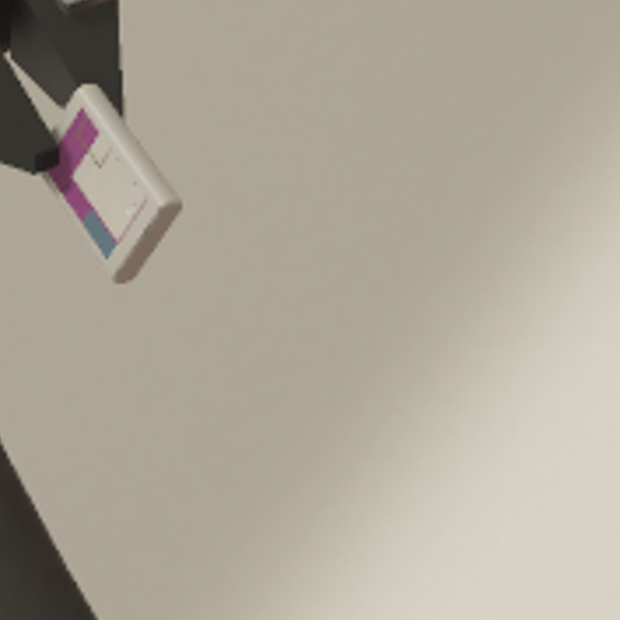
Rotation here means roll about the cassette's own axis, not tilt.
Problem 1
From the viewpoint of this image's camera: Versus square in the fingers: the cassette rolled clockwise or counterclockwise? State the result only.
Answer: clockwise

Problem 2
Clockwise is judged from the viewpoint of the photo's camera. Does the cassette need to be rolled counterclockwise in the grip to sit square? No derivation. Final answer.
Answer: yes
